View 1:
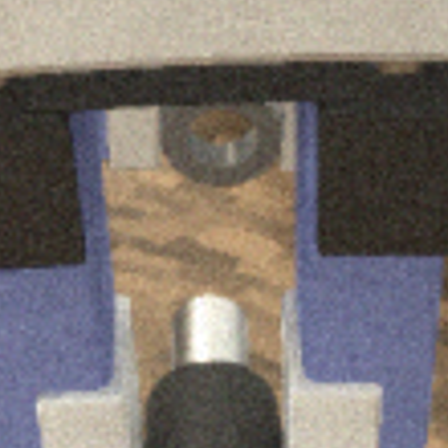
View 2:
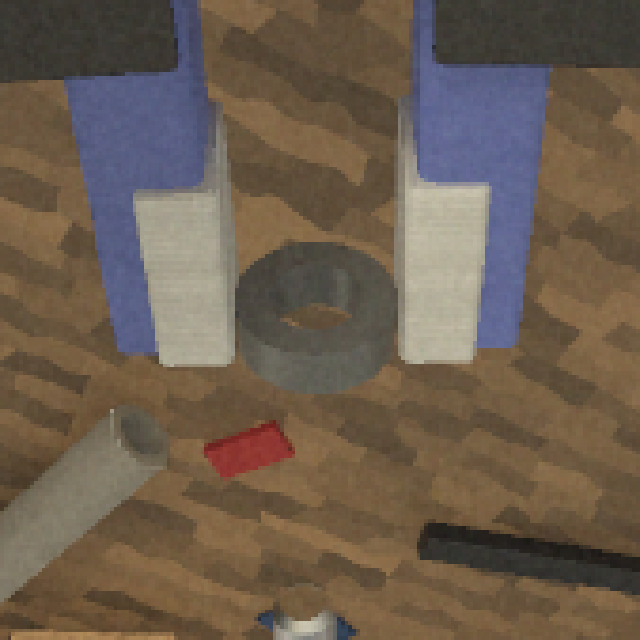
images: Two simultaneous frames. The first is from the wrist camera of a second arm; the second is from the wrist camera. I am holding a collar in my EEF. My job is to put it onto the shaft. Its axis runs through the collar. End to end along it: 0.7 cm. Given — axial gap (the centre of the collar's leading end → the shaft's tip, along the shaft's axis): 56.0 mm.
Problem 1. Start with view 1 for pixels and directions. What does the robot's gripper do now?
Swing the collar's rear end 6 degrees away from the viewer, pivoting on its leading end. Move the collar 3.2 mm to the left. Then push it straight on.
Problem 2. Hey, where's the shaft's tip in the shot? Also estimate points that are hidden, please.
(209,321)
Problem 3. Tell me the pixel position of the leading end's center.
(221,138)
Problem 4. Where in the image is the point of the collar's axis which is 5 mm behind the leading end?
(220,123)
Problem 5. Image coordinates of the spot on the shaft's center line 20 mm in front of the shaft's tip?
(206,245)
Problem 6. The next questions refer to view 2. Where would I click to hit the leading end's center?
(317,336)
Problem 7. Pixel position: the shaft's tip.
(303,603)
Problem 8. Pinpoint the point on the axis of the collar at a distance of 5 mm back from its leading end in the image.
(316,309)
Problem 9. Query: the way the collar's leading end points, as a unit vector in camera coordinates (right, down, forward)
[0.09, 0.60, 0.79]
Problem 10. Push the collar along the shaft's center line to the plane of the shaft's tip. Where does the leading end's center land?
(322,602)
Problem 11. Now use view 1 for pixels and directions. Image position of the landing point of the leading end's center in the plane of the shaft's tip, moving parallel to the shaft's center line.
(232,322)
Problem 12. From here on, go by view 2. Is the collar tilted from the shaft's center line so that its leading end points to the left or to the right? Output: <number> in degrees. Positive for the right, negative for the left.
0
